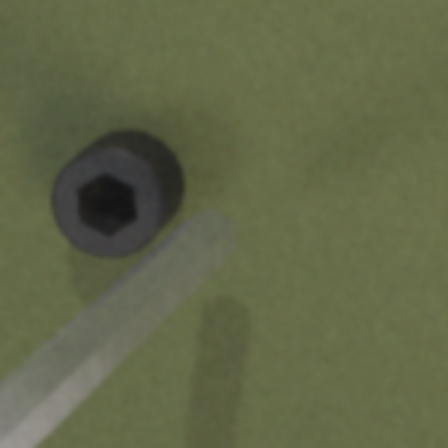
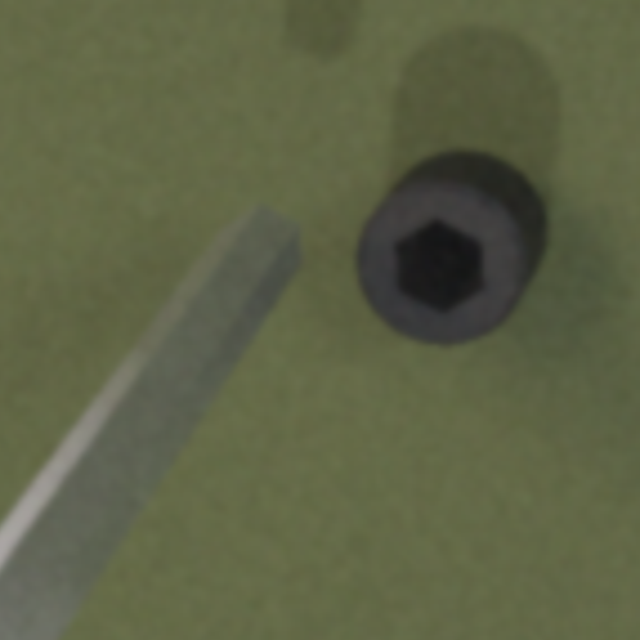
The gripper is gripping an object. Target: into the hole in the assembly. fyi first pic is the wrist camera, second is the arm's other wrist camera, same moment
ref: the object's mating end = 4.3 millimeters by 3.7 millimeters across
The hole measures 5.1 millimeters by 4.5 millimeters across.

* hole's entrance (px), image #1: (107, 204)
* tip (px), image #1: (212, 234)
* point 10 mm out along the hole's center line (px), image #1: (66, 242)
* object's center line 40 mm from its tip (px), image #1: (14, 417)
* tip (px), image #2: (264, 242)
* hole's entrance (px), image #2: (439, 266)
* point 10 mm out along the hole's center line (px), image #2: (393, 332)
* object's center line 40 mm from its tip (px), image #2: (26, 586)
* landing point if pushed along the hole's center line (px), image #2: (273, 232)
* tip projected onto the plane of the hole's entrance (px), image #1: (218, 227)

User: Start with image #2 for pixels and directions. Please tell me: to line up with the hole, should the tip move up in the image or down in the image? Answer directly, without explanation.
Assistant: down

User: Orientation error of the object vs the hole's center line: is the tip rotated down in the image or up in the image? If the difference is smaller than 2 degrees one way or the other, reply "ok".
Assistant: ok

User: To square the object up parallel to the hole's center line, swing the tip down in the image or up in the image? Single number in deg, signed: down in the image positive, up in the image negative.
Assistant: 1

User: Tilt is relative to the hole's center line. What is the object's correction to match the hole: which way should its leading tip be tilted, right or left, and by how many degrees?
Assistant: Right, 2 degrees

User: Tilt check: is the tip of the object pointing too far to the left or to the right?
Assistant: left

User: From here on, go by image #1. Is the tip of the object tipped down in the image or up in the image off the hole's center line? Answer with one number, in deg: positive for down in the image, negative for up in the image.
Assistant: 1
